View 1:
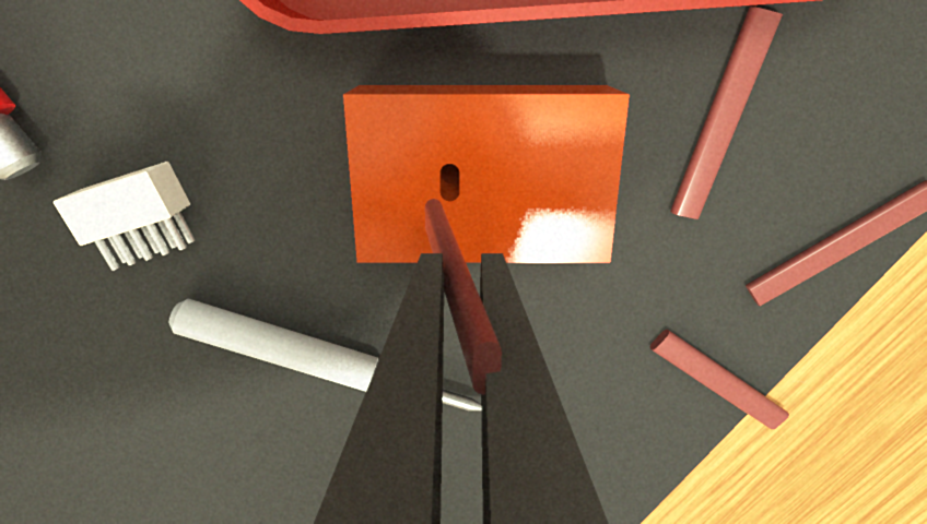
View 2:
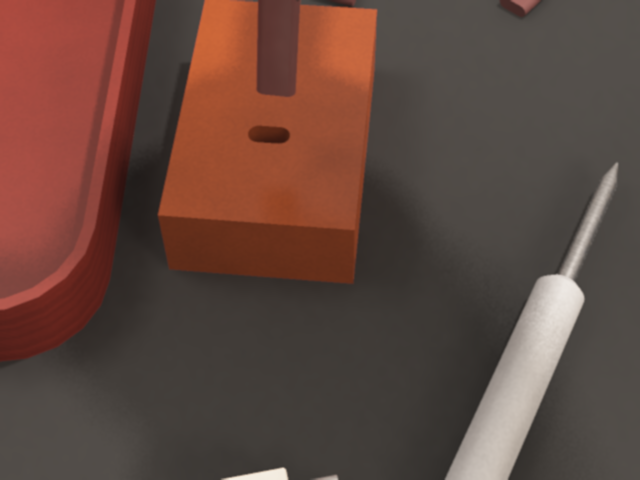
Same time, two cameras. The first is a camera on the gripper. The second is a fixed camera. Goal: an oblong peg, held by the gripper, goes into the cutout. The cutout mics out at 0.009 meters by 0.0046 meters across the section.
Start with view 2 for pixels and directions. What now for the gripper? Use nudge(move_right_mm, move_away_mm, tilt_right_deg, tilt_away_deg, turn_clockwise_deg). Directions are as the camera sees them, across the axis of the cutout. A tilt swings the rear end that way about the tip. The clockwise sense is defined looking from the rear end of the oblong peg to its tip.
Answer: nudge(-2.0, 3.4, -4, -9, 0)
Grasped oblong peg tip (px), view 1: (433, 217)
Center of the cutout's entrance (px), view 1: (449, 182)
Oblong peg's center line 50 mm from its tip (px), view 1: (483, 359)
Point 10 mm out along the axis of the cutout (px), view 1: (448, 194)
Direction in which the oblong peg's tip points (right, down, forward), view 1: [-0.17, -0.43, 0.89]
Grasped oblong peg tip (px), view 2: (276, 90)
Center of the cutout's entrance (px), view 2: (269, 134)
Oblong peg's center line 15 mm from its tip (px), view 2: (278, 27)
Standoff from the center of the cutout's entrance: 17.5 mm
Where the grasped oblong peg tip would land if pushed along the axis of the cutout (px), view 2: (279, 146)
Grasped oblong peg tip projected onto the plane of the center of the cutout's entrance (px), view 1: (437, 193)
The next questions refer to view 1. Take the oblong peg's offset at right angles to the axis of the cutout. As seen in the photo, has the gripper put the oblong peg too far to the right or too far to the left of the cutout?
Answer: It has put it too far to the left.
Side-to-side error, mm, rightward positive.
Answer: -2.6 mm
